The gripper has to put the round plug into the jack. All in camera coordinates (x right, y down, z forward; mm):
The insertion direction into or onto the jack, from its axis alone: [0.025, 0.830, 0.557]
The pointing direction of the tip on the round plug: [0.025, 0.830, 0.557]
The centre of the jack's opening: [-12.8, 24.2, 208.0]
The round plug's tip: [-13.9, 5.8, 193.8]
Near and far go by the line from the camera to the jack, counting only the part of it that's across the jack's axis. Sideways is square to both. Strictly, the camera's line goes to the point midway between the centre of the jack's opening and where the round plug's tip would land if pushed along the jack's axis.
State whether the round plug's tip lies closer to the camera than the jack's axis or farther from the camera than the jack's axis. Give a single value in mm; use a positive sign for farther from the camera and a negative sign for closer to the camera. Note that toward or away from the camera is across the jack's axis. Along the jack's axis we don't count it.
-1.5

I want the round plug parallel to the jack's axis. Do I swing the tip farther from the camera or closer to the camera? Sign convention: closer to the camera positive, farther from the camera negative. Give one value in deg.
0.0

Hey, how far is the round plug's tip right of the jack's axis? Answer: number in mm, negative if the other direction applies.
-0.6
